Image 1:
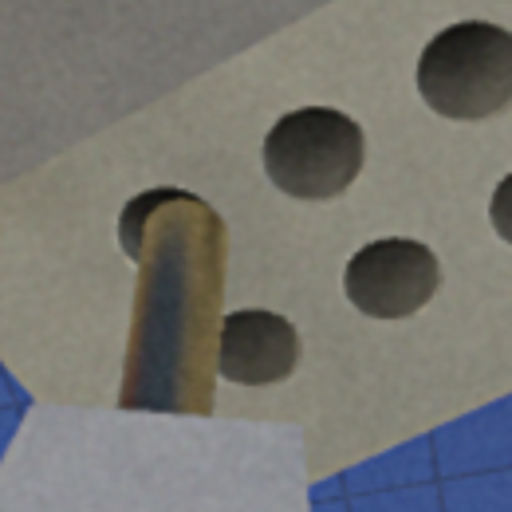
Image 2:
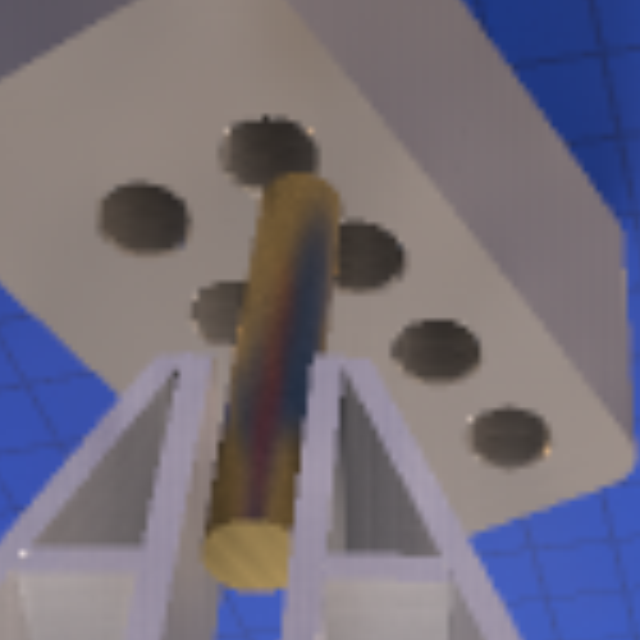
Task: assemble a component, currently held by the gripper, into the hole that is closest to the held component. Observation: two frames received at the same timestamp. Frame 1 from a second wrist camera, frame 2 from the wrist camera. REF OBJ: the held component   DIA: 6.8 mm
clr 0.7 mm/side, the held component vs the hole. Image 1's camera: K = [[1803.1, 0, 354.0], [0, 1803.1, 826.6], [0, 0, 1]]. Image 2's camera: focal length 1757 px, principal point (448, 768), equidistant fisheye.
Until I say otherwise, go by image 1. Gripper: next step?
Tilt the component's tail end 6° to the right, pivoting on its tip. Move the component 2 mm to the left and 3 mm away from the viewer. Then slide it straight in.
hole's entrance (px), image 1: (167, 234)
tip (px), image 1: (186, 238)
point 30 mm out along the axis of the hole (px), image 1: (176, 486)
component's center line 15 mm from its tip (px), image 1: (171, 358)
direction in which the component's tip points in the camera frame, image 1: [0.02, -0.79, 0.62]
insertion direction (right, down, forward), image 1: [-0.08, -0.80, 0.60]
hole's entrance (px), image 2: (269, 157)
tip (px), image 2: (300, 207)
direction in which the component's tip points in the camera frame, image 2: [0.02, -0.79, 0.62]
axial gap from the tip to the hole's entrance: 5 mm
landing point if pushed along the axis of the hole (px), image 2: (306, 170)
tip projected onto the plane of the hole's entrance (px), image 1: (185, 200)
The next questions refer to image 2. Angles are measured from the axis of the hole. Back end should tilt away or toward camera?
away
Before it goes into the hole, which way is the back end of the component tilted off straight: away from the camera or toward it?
The back end is tilted 6° toward the camera.
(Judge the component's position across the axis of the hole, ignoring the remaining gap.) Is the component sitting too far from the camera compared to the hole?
Yes
